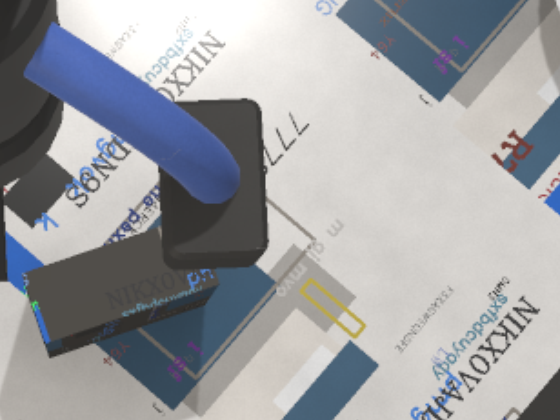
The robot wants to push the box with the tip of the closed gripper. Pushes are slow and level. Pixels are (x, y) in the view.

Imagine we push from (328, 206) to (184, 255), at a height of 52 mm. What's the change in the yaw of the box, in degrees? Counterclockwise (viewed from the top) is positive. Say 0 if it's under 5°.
0
